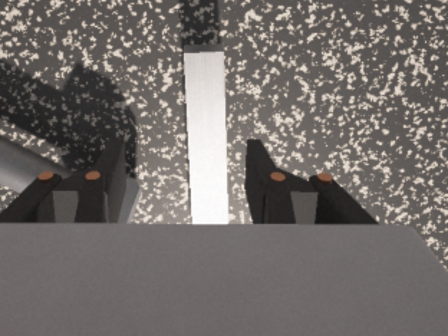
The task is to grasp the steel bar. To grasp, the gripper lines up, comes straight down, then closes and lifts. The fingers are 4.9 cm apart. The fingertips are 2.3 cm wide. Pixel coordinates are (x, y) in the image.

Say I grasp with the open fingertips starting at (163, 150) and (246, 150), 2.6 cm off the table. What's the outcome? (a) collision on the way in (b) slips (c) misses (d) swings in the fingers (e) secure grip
c
